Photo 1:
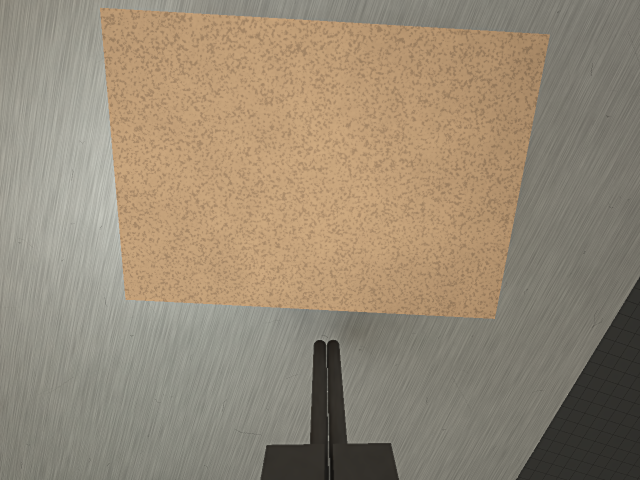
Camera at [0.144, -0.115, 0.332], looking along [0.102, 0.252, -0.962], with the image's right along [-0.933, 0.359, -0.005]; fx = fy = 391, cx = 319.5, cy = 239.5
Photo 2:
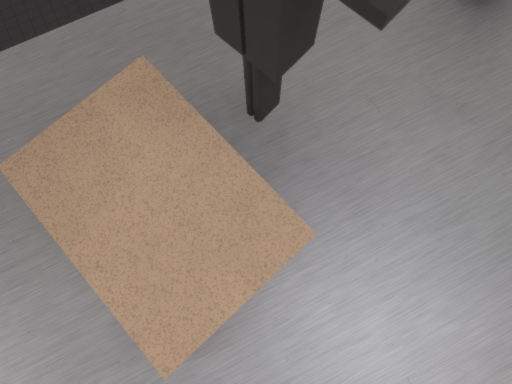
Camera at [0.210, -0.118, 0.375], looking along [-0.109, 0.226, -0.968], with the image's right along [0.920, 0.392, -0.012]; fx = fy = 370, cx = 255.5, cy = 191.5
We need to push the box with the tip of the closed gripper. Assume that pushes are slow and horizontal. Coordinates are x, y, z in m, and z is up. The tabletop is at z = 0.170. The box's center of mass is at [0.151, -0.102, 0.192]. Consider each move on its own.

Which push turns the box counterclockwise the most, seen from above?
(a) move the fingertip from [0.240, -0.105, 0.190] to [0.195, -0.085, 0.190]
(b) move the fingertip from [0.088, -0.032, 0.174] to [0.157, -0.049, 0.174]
(a)

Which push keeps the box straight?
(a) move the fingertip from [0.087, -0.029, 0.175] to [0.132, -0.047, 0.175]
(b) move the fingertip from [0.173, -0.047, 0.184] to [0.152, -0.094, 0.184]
(b)

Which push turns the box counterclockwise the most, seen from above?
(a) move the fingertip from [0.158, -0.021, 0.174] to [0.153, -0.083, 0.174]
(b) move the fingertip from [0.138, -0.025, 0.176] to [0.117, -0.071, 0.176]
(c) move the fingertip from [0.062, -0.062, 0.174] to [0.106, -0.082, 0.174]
(b)

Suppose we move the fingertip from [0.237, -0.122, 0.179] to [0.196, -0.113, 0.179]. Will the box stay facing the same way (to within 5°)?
Yes.

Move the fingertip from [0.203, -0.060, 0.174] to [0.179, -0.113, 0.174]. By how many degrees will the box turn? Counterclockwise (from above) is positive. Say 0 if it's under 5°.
-28

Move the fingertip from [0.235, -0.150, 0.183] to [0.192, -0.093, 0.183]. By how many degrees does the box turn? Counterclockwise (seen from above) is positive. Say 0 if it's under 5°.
18

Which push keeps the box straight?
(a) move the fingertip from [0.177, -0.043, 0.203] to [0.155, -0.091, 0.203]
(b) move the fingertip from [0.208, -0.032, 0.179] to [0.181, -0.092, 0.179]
(a)

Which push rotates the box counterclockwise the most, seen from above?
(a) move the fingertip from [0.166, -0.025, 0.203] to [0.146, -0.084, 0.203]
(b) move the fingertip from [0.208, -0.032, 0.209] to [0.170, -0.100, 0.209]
(a)
